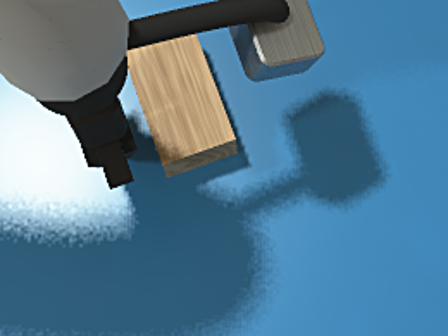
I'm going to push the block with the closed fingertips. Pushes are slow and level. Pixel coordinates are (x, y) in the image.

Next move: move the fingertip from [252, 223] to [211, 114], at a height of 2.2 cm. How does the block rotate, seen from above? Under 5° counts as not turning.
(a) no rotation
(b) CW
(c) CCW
c

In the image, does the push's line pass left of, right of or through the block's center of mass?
Right of it

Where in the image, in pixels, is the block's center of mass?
[179, 102]

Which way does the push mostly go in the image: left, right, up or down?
up
